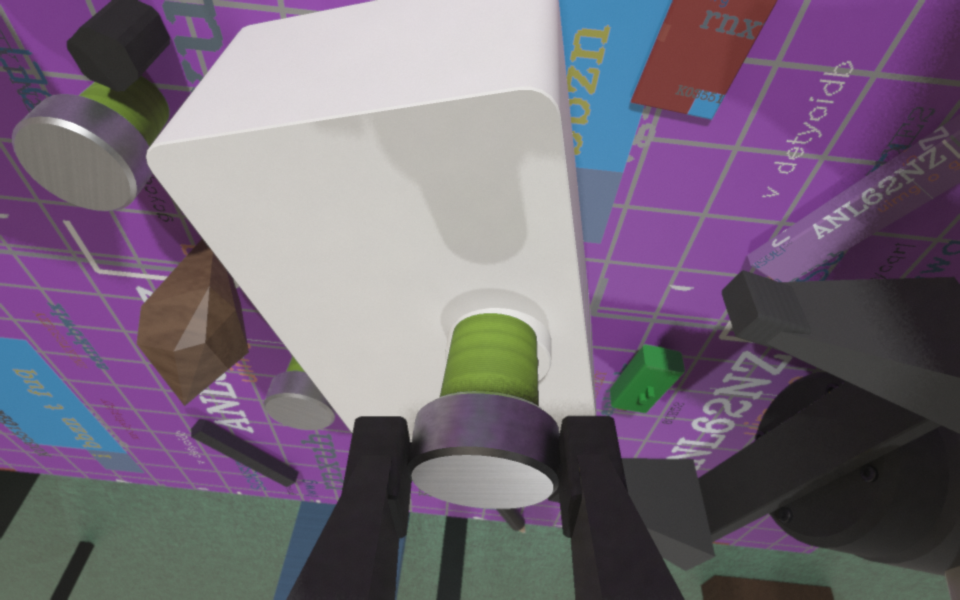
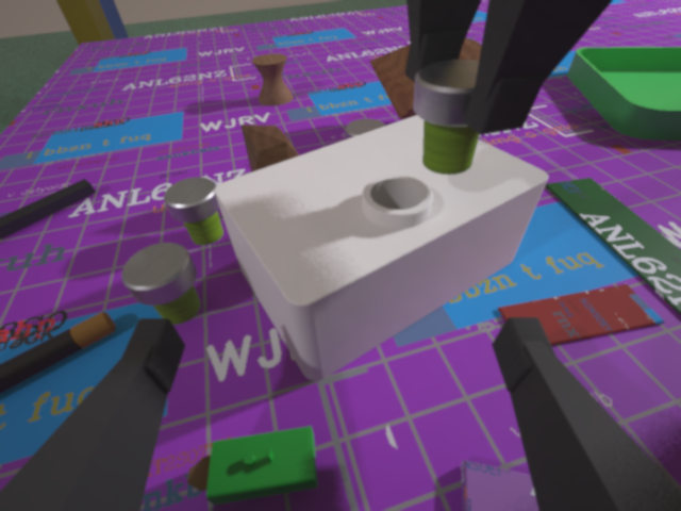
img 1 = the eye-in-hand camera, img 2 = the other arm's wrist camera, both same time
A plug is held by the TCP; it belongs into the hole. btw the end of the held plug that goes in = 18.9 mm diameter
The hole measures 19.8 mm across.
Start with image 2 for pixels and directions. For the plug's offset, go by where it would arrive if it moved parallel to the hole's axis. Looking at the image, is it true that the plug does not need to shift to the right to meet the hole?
Yes
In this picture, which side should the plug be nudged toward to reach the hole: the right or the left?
It should be nudged toward the left.
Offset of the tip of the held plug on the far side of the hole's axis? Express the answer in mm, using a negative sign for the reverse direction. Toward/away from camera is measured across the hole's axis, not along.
11.8
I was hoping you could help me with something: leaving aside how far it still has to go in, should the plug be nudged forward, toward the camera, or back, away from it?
forward
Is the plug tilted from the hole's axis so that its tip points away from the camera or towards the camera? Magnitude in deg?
Away, 1.1°
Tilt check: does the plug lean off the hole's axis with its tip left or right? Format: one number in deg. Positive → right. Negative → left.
2.4
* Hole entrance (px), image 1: (497, 362)
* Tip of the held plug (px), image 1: (494, 338)
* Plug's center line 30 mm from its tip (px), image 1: (482, 480)
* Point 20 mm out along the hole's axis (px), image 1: (492, 438)
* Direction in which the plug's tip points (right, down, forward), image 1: [0.09, -0.79, 0.61]
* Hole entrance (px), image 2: (397, 193)
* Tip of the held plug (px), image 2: (446, 161)
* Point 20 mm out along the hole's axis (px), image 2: (401, 142)
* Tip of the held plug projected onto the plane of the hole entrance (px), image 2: (443, 179)
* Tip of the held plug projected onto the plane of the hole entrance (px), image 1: (497, 309)
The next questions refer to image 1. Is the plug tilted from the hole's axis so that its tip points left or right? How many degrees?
Right, 0.4°
